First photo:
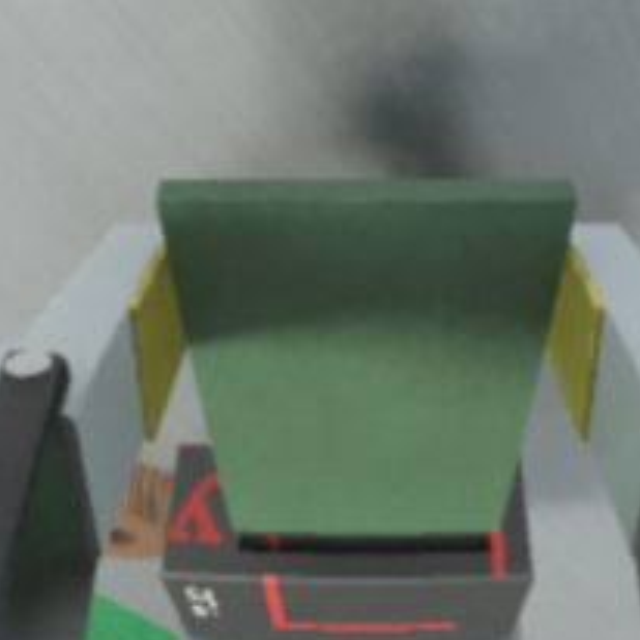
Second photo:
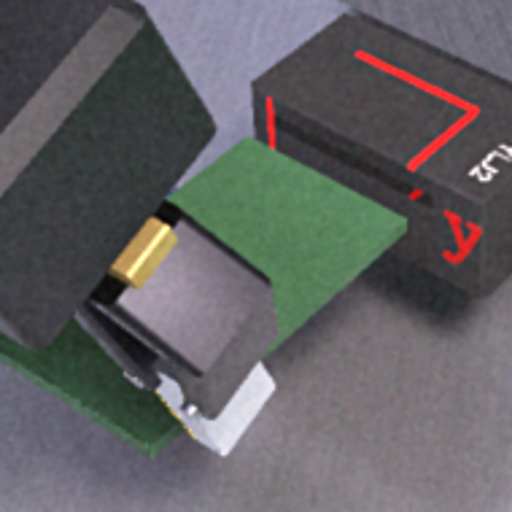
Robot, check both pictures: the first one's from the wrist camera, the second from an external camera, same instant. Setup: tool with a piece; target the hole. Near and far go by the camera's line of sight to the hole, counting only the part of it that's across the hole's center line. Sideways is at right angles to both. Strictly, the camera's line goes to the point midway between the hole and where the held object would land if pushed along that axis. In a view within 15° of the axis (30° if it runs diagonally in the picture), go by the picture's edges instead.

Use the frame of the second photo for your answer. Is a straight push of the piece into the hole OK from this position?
Yes. It's lined up and straight, so push it straight in.
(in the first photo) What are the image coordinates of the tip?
(366, 524)
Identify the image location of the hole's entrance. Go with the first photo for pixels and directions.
(365, 545)
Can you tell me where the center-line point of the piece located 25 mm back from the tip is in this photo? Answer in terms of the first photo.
(366, 459)
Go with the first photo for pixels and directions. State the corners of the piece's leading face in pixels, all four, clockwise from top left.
(235, 514), (497, 514), (499, 531), (233, 530)
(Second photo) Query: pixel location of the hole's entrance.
(351, 161)
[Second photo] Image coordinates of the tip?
(325, 181)
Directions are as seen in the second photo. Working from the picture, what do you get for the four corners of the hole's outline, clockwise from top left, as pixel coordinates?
(272, 114), (432, 196), (433, 209), (273, 127)
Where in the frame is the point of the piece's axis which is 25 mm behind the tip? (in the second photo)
(258, 238)
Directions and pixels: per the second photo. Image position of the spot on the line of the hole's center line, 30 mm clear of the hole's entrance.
(271, 227)
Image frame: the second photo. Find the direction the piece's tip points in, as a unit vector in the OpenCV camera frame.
[0.58, -0.46, 0.67]
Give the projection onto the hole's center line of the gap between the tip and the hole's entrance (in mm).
9.6
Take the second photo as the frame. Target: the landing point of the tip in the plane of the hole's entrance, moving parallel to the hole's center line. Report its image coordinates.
(350, 160)
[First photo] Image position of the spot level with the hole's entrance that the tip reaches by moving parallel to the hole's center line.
(366, 545)
